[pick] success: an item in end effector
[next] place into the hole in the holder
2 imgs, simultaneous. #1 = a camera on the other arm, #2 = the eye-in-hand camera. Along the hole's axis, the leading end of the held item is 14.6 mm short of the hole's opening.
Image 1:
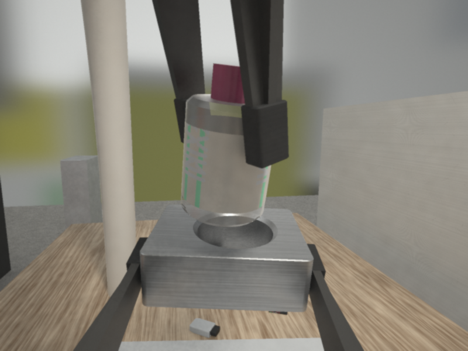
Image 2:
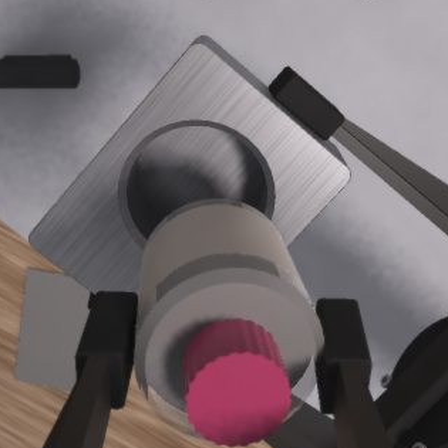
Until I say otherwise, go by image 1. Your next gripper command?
Tilt the item's back end 4 degrees to the left and 5 degrees away from the viewer, pivoting on its leading end. Move the item 6.4 mm to the right and 12.1 mm away from the viewer. Then slide it straight in.
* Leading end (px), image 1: [222, 207]
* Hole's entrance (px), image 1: [235, 227]
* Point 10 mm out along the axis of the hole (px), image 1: [236, 207]
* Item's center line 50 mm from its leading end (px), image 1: [235, 86]
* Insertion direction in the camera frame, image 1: [-0.05, 0.96, 0.27]
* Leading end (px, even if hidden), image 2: [214, 265]
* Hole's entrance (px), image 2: [196, 196]
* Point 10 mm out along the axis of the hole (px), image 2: [194, 208]
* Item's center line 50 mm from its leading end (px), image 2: [234, 377]
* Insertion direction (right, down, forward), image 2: [-0.04, -0.22, 0.97]
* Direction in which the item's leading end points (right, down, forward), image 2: [-0.15, -0.22, 0.96]
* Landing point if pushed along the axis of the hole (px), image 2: [216, 243]
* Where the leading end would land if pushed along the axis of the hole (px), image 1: [221, 238]

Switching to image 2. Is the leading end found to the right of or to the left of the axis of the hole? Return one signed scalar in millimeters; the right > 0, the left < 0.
+6.8

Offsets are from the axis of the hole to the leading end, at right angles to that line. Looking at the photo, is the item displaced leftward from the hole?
No

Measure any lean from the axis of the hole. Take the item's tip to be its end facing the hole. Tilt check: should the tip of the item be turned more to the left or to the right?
right

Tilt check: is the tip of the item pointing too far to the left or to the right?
left
